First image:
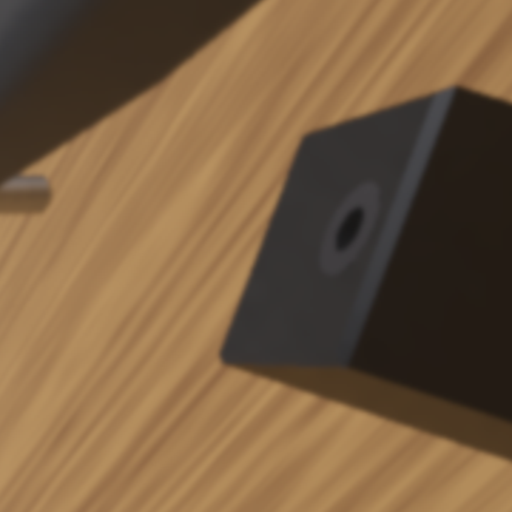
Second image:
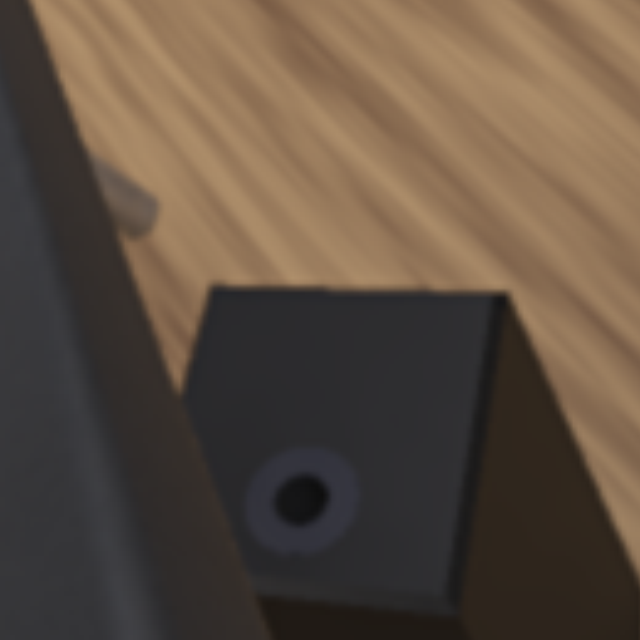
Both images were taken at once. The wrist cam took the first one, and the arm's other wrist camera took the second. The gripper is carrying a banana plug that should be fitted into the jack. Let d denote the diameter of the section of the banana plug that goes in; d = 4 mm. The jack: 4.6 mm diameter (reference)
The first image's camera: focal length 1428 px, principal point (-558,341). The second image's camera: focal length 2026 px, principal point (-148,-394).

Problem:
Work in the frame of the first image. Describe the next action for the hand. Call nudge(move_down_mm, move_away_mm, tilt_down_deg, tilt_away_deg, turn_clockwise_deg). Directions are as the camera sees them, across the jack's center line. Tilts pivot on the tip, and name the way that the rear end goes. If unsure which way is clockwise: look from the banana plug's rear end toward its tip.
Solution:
nudge(-5.9, -5.1, -18, 14, 0)
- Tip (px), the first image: (46,194)
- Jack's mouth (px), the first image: (349,229)
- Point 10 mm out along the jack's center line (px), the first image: (245,195)
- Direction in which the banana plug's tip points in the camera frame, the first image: [1.00, -0.02, 0.02]
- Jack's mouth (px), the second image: (301,500)
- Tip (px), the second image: (145,220)
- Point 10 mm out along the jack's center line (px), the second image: (257,422)
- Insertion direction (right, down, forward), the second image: [0.44, 0.79, 0.43]
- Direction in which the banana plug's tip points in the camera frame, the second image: [0.75, 0.58, 0.32]
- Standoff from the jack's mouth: 26.0 mm
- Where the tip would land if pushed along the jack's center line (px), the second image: (262,427)
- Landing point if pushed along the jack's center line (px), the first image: (302,278)
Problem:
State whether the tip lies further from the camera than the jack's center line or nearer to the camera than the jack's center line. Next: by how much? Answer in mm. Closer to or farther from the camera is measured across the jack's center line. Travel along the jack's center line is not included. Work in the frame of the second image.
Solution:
7.8 mm further
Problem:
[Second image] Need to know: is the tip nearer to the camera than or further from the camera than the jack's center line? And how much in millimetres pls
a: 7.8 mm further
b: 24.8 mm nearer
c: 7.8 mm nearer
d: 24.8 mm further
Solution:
a
